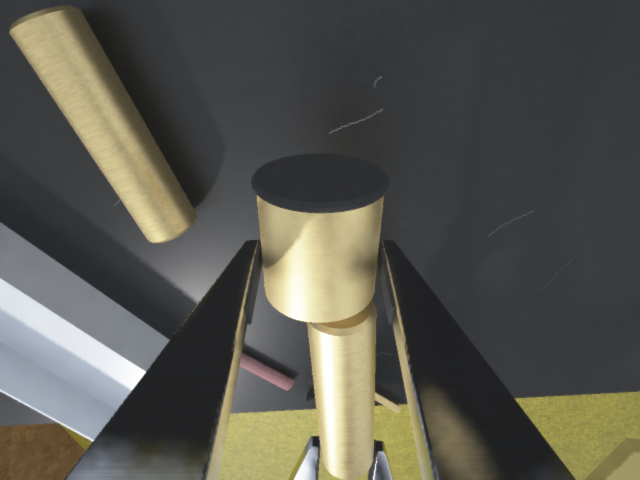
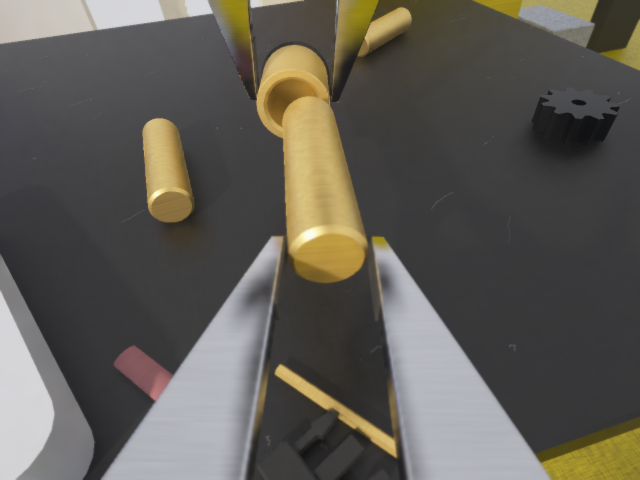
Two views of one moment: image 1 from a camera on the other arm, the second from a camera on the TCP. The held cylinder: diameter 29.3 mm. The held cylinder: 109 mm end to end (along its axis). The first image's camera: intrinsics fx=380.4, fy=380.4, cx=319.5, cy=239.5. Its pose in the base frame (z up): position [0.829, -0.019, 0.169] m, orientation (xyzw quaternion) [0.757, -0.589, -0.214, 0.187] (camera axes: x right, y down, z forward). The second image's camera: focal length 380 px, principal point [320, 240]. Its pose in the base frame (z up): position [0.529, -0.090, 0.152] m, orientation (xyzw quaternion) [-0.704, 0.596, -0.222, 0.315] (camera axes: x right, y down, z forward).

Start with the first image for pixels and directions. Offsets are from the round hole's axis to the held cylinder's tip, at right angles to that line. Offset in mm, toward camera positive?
-2 mm
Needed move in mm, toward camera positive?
2 mm
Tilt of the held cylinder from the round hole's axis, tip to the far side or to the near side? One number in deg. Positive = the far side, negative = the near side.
0
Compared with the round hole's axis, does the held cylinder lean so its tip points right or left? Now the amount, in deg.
Left, 4°
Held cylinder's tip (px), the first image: [340, 306]
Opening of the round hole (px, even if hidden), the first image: [319, 285]
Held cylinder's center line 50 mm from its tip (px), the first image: [344, 385]
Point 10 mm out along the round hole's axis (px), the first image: [319, 304]
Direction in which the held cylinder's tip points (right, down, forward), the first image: [-0.06, -0.85, -0.52]
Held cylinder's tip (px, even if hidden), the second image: [308, 120]
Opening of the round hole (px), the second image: [293, 107]
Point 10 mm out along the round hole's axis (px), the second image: [293, 114]
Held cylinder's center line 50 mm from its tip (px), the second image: [315, 169]
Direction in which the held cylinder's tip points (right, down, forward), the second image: [-0.09, -0.68, 0.72]
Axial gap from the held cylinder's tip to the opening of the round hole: 0.013 m
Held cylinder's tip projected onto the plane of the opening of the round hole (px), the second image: [308, 110]
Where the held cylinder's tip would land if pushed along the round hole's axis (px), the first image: [341, 282]
